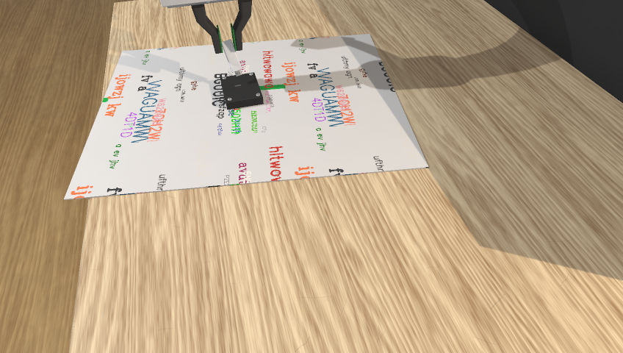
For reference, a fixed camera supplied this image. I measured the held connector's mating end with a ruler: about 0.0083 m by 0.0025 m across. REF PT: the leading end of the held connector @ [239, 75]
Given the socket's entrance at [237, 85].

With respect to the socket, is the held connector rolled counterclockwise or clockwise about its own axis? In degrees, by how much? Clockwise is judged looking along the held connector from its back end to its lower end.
Can't tell exactly from this view: somewhere between 9.0 degrees clockwise and 65.0 degrees counterclockwise. A closer look or another angle would help.
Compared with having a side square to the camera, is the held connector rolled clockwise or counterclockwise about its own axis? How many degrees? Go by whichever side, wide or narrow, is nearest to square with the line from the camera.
Hard to tell from this view: probably between 65.0 degrees clockwise and 10.0 degrees counterclockwise. I'd look again from closer, or from another side.
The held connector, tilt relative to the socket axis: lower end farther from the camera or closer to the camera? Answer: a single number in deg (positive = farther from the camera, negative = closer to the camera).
-26.8
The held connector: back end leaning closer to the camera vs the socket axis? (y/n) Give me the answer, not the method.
no
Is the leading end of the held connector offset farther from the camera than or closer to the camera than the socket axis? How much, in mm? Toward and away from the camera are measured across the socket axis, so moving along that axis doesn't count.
Hard to tell from this view: somewhere between 4.0 mm closer and 8.0 mm farther. A closer look or another angle would help.
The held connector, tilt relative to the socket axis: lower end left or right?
right
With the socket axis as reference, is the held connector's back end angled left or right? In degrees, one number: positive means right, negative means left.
-13.3
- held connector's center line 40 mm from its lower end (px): [228, 47]
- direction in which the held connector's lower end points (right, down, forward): [0.33, 0.90, 0.28]
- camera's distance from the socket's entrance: 68.7 cm
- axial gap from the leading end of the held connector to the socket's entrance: 13.3 mm
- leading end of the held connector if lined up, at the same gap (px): [236, 77]
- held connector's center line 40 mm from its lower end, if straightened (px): [235, 48]
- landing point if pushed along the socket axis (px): [240, 84]
